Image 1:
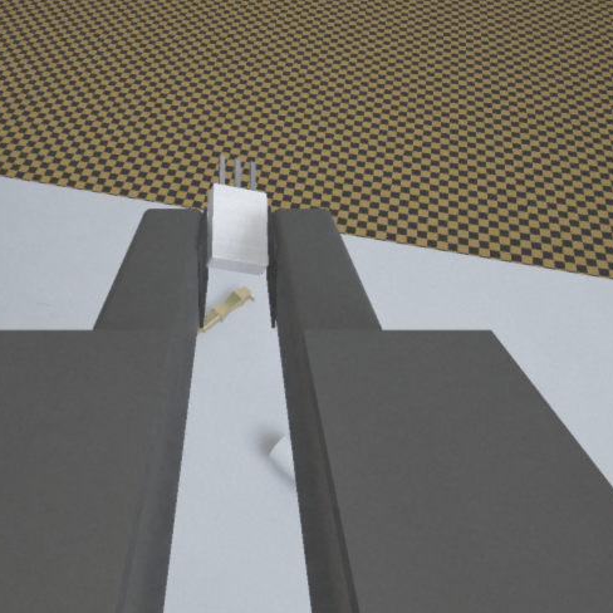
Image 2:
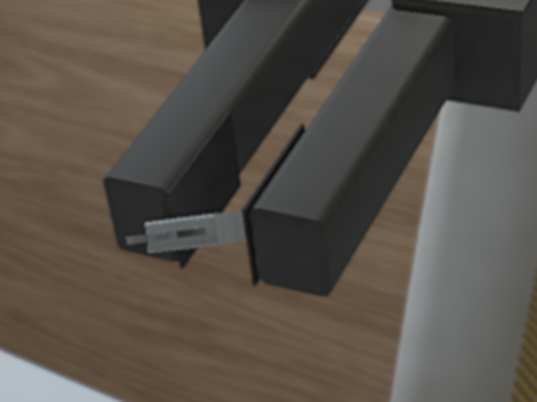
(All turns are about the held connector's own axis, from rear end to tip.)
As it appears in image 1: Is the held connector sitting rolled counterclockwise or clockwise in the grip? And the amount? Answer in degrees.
18 deg clockwise
